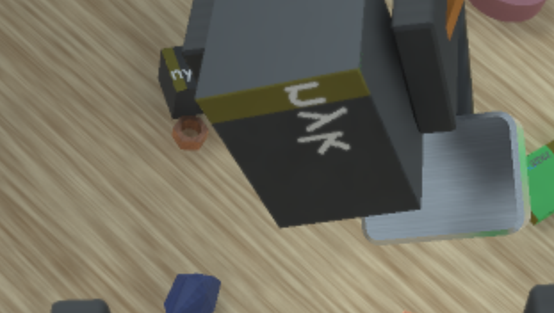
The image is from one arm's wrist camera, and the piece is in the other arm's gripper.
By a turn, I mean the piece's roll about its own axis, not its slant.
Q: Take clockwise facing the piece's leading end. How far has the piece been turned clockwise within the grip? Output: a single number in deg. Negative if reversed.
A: -5

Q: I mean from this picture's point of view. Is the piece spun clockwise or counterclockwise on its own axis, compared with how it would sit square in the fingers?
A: Counterclockwise

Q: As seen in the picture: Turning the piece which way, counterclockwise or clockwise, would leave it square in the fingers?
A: Clockwise
